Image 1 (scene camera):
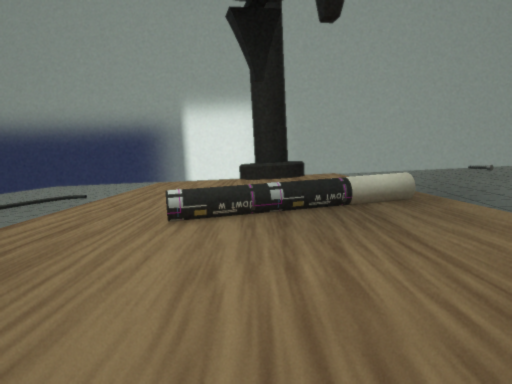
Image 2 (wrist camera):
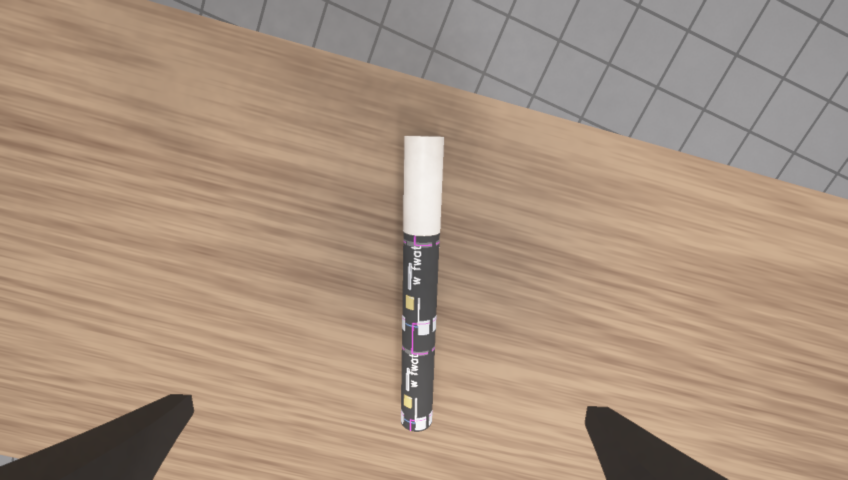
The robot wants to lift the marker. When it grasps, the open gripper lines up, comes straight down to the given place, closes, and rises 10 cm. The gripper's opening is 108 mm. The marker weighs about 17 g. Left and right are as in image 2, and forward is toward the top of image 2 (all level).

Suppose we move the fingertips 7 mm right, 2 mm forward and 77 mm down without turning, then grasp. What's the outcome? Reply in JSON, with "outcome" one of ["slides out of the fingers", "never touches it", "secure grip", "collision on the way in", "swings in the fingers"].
{"outcome": "secure grip"}
